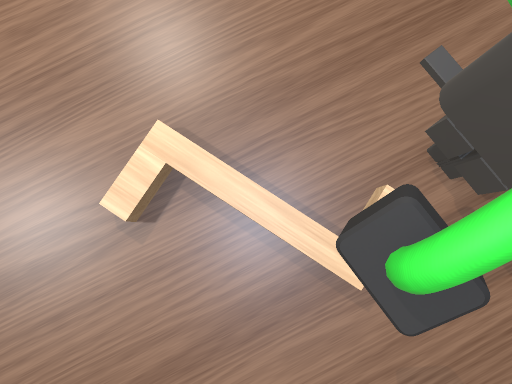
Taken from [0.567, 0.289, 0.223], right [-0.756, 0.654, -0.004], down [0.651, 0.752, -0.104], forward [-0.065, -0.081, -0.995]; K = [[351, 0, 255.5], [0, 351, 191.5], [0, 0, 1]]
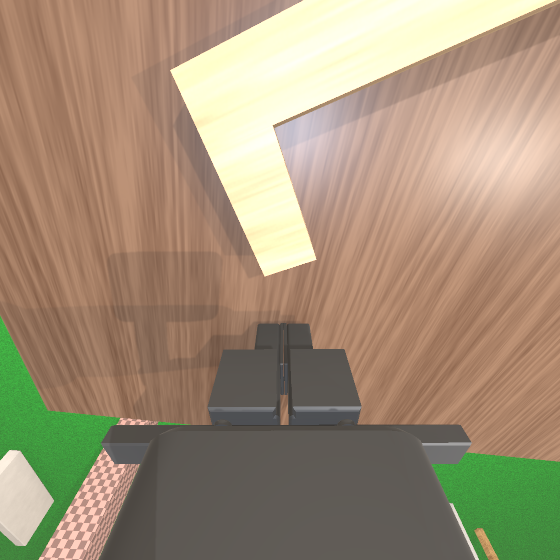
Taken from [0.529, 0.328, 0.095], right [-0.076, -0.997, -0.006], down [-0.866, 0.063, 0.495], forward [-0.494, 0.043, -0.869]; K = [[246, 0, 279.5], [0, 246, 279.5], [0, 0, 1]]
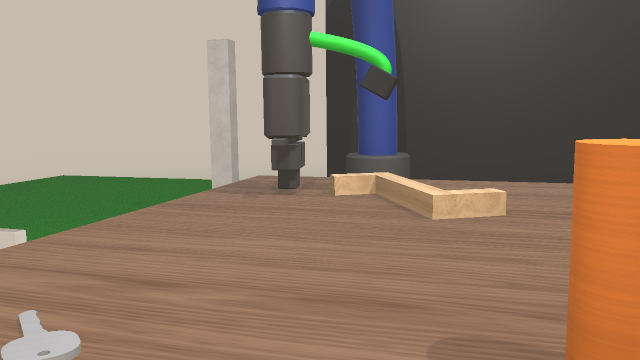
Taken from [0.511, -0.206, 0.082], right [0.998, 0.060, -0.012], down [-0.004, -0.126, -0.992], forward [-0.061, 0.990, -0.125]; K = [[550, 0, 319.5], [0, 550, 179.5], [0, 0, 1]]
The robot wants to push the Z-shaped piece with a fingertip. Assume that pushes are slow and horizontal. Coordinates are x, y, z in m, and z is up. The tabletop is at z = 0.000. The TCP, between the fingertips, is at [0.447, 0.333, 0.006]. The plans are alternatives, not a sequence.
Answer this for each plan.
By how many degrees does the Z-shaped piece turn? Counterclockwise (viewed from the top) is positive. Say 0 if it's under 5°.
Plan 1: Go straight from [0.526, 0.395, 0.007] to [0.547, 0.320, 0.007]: 0
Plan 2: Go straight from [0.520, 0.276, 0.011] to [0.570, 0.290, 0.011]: -20
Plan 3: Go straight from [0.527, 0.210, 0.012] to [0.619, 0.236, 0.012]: 37
